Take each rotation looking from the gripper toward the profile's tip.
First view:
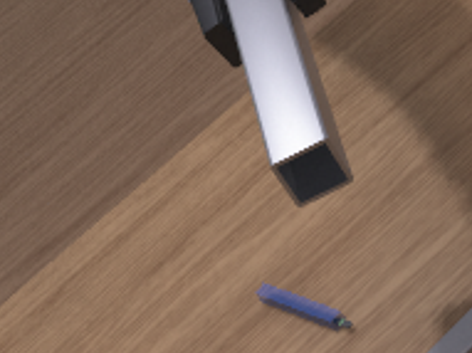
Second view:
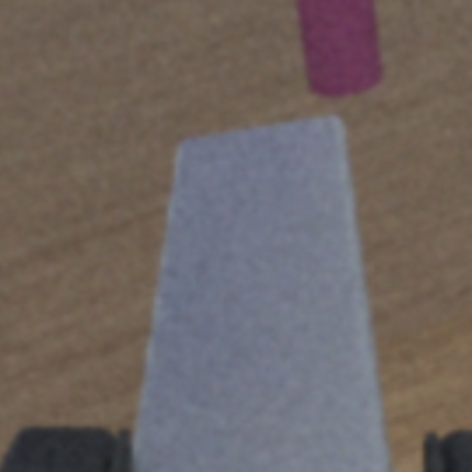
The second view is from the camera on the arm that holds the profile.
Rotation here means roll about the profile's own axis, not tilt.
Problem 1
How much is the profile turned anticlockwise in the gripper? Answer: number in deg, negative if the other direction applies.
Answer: 10
